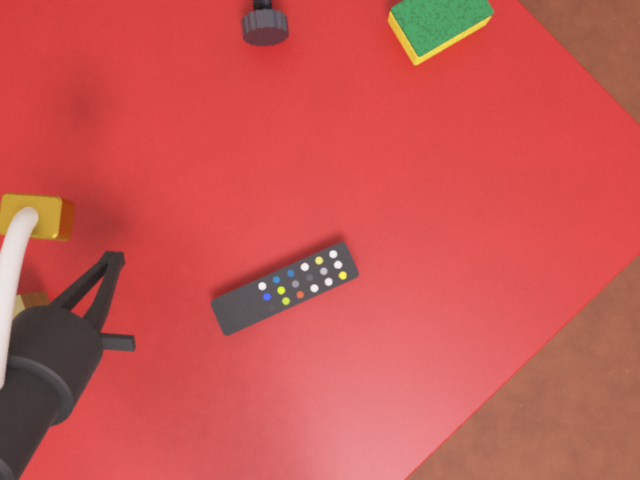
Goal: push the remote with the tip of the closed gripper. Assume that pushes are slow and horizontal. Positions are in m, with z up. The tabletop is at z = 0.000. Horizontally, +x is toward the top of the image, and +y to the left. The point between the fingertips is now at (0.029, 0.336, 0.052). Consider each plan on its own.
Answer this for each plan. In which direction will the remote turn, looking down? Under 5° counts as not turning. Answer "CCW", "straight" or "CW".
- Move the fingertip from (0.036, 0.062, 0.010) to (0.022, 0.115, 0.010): straight
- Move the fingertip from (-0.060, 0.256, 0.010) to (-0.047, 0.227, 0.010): straight
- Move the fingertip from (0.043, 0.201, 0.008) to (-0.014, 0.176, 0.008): CCW
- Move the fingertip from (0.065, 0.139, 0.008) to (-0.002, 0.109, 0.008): CW
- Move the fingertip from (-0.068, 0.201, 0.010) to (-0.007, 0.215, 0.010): CW
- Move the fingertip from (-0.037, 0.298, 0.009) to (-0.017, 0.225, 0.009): straight
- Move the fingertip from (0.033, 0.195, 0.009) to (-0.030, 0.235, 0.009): CCW
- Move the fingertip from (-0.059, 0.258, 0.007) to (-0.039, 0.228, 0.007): straight
